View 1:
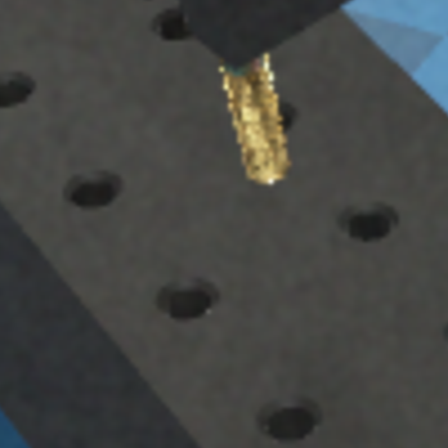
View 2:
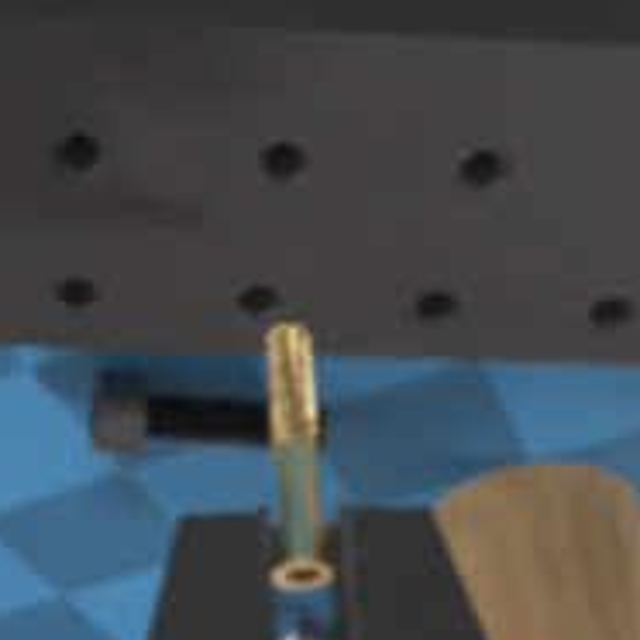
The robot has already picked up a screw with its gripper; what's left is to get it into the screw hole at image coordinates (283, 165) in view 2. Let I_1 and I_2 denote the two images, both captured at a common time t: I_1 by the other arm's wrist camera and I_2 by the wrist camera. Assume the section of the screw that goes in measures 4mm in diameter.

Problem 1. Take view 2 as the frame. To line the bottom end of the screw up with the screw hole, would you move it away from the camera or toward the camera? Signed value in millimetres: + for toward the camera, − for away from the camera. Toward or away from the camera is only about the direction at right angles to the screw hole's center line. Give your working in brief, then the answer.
View 2: tip at (288, 335), screw hole at (283, 165)
View 1: tip at (269, 168), screw hole at (367, 220)
Let g be the gap along the axis, d the offset away from view 2's camera, and s the offset to the right in view 2
s ≈ -0.9 mm
In view 2 it looks 15.5 mm out along the axis: 0.68 g + 0.73 d = 15.5
In view 1 it looks 5.4 mm out along the axis: 0.77 g - 0.41 d - 0.5 s = 5.4
Solving: g = 11.9 mm, d = 10.2 mm
Answer: 10.2

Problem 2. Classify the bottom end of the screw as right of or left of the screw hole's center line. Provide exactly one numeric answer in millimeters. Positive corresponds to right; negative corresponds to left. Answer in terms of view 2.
-0.9

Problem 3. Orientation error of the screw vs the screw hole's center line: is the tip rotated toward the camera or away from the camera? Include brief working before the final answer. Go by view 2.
If it were straight, the screw would be seen about 50° from end-on
It's seen about 55° from end-on
Its rear end leans 55 - 50 = 5° away from the camera, so its tip points toward the camera
Answer: Toward
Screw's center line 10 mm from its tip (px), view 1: (249, 85)
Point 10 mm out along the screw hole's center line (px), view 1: (361, 137)
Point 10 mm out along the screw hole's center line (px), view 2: (290, 244)
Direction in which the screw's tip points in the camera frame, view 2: [-0.02, -0.92, 0.39]
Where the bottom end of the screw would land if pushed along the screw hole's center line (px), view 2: (280, 243)
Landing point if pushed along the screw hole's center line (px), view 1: (279, 268)

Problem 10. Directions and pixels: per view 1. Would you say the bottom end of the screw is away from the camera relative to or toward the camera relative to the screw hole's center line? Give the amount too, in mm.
Toward, 5.6 mm

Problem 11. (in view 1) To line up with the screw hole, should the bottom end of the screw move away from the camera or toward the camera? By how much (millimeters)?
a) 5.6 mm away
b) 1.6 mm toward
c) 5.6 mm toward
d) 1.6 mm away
a

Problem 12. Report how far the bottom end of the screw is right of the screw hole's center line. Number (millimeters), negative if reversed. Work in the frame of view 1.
-8.5

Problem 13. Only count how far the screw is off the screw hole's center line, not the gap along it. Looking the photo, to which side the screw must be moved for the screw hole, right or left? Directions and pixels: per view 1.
Right
